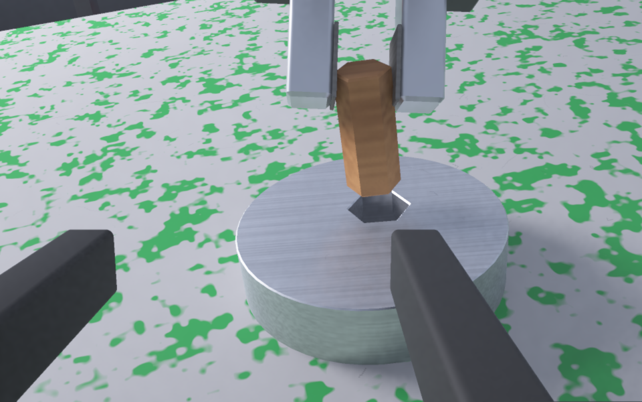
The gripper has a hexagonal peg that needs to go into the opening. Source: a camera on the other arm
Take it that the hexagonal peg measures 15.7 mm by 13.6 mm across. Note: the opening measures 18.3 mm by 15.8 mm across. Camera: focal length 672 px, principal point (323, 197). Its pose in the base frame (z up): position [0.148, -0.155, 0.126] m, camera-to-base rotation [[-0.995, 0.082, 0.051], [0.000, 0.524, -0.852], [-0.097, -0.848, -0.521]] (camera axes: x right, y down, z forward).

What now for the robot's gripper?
Swing the hexagonal peg's back end 2 degrees right, pivoting on its bottom. Move the hexagonal peg 1 mm right. Then push it straight in.
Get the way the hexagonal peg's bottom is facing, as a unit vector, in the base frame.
[-0.03, 0.00, -1.00]
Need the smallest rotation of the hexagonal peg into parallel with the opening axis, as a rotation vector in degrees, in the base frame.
[0, -2, 0]
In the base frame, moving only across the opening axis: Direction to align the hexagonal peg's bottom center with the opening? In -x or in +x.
-x
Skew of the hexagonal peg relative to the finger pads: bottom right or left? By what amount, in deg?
10 degrees right
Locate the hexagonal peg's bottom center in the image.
(374, 184)
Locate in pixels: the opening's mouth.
(378, 206)
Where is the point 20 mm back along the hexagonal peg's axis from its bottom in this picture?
(367, 122)
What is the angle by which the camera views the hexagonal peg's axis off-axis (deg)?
59
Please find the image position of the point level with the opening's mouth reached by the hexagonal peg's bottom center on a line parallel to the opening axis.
(375, 206)
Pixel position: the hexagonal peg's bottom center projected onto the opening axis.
(377, 184)
